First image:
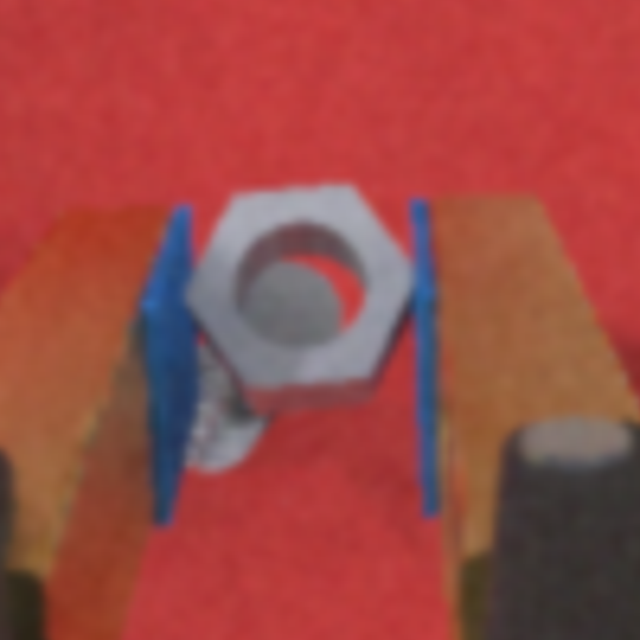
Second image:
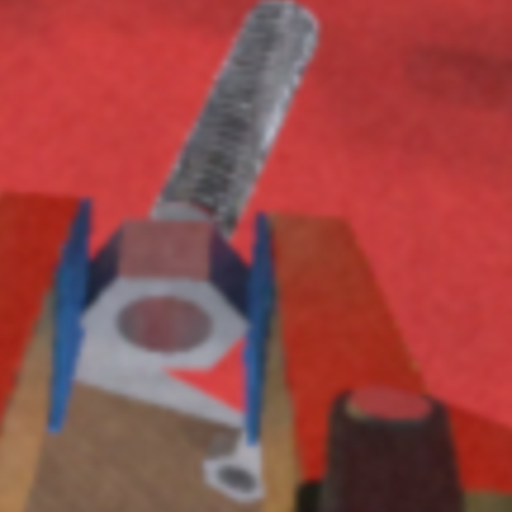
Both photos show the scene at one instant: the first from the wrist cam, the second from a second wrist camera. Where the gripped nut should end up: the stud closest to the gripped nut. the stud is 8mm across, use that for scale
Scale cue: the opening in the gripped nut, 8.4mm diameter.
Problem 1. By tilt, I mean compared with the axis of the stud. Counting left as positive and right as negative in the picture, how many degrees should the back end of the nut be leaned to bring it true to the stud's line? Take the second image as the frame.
15°

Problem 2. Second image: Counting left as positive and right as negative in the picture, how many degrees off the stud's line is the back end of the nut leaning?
-15°

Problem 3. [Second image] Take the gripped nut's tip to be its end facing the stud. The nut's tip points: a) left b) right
a

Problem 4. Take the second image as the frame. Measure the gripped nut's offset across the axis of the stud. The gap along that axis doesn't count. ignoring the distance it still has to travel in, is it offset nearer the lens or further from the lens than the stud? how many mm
nearer the lens, 1.8 mm

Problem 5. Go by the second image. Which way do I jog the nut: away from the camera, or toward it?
away
